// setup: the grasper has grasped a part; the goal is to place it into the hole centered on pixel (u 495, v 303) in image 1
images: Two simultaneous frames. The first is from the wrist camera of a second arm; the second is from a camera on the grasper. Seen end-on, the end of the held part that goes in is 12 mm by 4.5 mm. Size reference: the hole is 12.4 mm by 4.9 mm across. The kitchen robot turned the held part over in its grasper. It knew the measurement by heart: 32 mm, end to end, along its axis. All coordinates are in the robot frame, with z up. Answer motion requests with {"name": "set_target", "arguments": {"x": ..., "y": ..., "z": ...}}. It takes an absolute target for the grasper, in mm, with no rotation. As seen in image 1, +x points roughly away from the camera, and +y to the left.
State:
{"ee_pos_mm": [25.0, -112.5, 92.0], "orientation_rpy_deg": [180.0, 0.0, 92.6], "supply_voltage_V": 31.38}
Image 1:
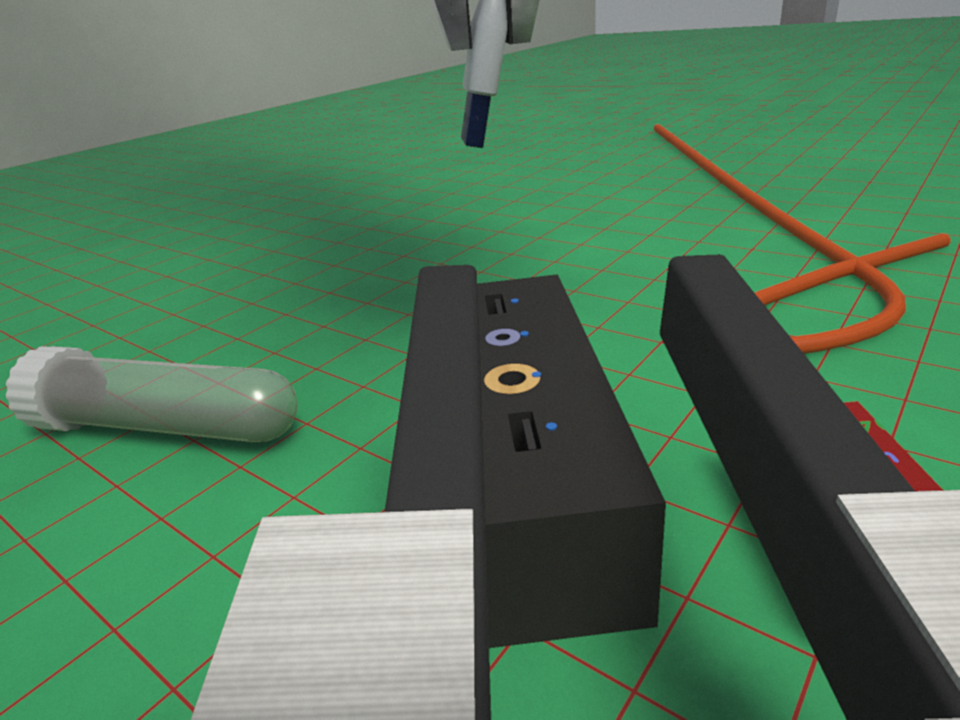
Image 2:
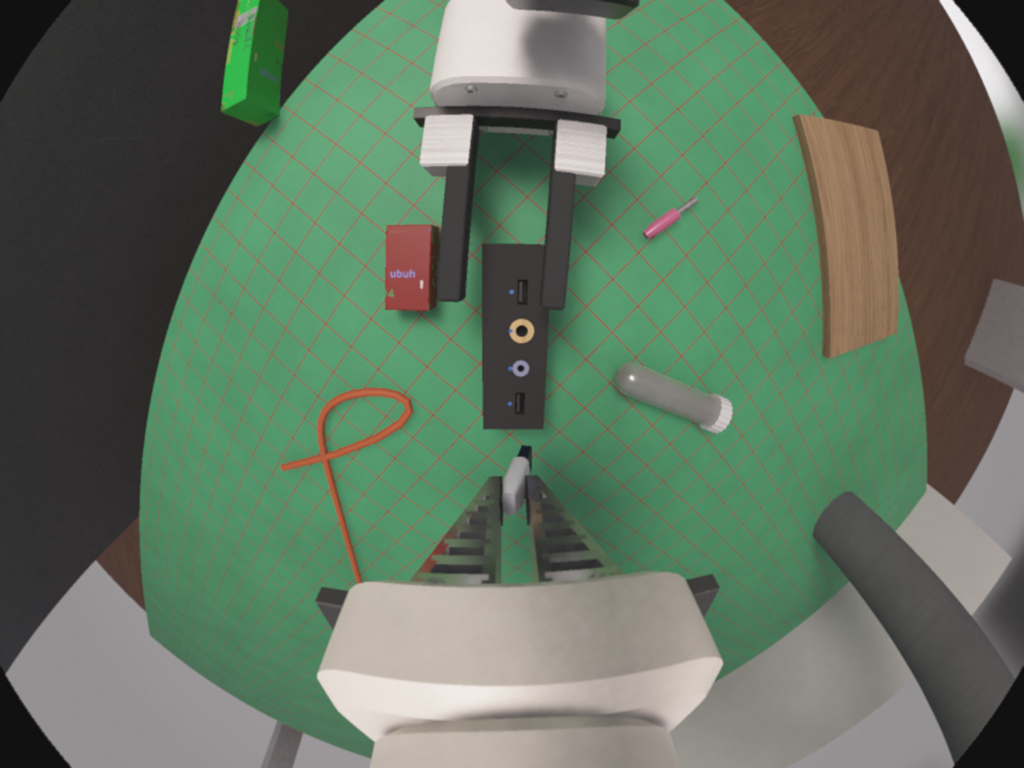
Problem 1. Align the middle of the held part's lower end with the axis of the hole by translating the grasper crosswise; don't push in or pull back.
{"name": "set_target", "arguments": {"x": 16.8, "y": -114.4, "z": 92.0}}
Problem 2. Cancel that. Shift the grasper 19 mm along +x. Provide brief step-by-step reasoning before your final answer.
Now at [25.0, -112.5, 92.0]
Move by [19.0, 0.0, 0.0]
x: 25.0 + 19.0 = 44.0
y: -112.5 + 0.0 = -112.5
z: 92.0 + 0.0 = 92.0
Answer: {"name": "set_target", "arguments": {"x": 44.0, "y": -112.5, "z": 92.0}}
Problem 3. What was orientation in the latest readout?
[180.0, 0.0, 92.6]
